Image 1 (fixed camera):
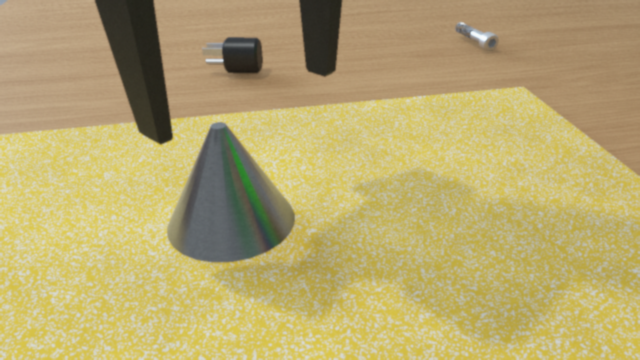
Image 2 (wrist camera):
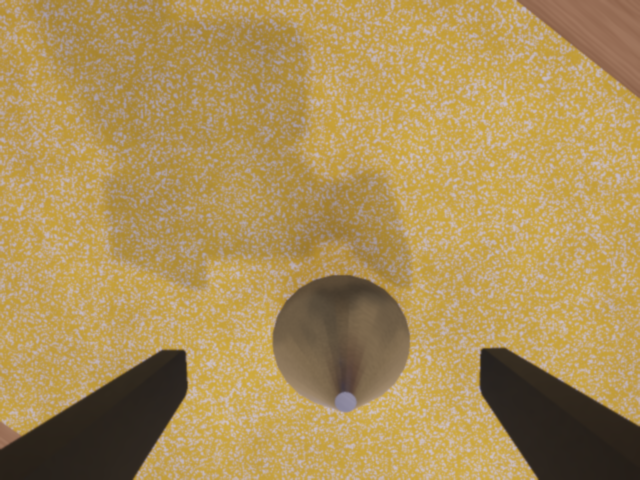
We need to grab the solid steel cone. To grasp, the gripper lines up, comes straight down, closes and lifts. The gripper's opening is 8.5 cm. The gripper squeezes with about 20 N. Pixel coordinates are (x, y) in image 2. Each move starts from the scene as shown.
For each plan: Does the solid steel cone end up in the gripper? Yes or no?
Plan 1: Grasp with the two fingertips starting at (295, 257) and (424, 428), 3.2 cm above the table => No
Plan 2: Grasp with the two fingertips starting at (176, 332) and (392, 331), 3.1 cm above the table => No
